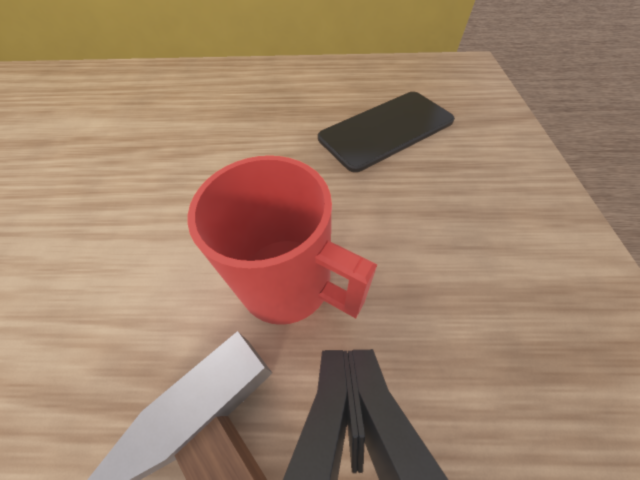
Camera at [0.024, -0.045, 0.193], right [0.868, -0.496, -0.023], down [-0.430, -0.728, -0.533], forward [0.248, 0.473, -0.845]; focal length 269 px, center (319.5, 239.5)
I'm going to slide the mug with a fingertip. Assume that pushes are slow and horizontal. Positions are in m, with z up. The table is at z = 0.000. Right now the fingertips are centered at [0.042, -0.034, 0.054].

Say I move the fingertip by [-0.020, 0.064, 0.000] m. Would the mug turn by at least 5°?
Yes
